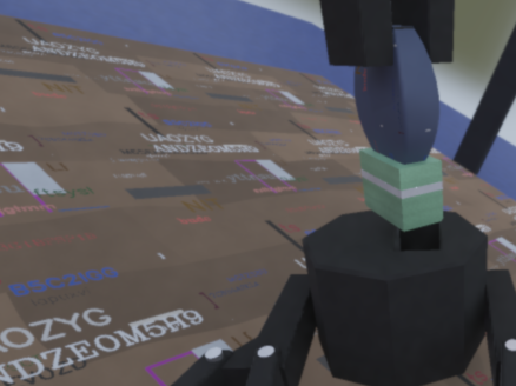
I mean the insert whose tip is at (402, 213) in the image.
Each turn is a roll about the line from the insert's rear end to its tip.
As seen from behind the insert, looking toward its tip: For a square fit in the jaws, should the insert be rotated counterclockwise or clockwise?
counterclockwise

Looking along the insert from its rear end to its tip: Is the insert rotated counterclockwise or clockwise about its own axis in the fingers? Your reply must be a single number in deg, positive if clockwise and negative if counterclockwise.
13.7

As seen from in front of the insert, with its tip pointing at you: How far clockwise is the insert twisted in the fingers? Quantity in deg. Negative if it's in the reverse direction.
-13.7
